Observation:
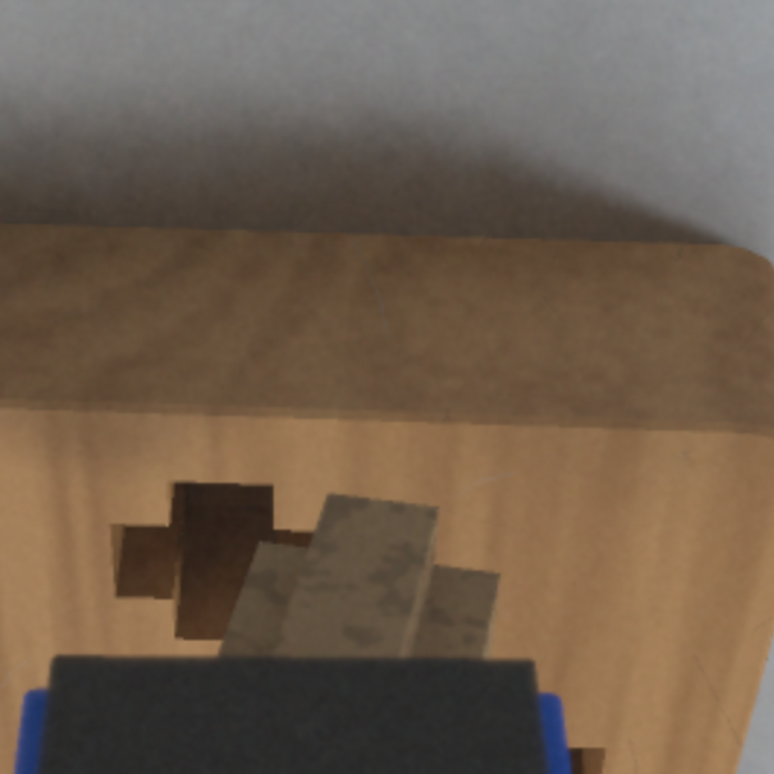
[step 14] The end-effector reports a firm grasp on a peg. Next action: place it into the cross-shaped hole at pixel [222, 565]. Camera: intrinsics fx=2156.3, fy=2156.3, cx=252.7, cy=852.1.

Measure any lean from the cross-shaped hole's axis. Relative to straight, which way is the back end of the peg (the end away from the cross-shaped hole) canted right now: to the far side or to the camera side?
Camera side

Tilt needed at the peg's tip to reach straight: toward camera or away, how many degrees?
Toward, 11°

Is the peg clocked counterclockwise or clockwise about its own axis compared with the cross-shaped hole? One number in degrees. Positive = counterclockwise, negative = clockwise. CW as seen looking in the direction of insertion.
0

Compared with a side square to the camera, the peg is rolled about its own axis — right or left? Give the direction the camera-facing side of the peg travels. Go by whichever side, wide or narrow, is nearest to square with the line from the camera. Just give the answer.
Left

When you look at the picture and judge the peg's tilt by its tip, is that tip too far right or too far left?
The tip is too far right.

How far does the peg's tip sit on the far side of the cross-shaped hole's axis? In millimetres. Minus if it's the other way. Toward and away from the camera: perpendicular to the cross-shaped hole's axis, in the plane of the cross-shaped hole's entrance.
-9.6

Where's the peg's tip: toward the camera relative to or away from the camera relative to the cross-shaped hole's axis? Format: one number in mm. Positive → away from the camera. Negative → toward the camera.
-9.6

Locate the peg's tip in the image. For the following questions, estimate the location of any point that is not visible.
[378, 595]

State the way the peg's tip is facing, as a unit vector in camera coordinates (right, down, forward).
[0.20, -0.64, 0.74]

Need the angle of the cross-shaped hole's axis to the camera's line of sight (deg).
45°

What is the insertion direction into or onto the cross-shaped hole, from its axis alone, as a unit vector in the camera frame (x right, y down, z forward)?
[0.05, -0.79, 0.61]

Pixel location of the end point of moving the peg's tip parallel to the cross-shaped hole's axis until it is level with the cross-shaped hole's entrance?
[381, 472]

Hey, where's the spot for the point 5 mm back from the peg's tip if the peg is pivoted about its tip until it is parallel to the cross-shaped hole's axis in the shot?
[376, 652]

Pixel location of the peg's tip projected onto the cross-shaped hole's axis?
[211, 685]
